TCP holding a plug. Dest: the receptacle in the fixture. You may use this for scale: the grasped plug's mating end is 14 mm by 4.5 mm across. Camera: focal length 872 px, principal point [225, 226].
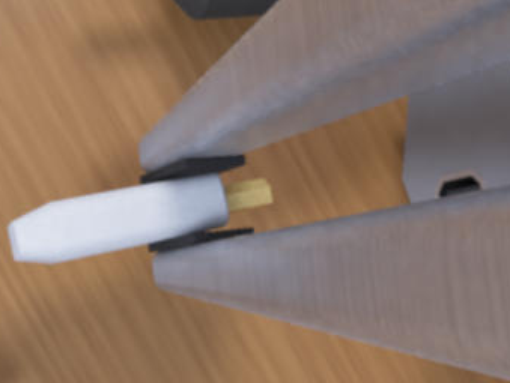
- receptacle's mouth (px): [459, 192]
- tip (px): [257, 193]
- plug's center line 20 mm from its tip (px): [149, 215]
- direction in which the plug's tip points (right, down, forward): [0.93, -0.19, 0.32]
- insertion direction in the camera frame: [0.95, -0.10, 0.31]
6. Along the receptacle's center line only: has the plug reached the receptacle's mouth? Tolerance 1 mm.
no
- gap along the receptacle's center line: 42.0 mm
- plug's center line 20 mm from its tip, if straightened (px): [147, 204]
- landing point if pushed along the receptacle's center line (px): [461, 174]
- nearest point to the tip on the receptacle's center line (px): [256, 213]
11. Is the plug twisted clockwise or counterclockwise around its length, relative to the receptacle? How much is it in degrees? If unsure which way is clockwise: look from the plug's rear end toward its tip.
0 degrees
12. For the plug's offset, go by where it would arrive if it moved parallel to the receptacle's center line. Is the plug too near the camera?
Yes
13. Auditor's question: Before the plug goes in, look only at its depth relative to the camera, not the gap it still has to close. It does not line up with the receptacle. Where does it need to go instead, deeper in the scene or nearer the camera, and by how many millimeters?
Deeper in the scene, 1.4 mm
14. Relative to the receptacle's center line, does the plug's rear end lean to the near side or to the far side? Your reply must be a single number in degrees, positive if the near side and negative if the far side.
1
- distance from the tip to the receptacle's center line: 3.7 mm
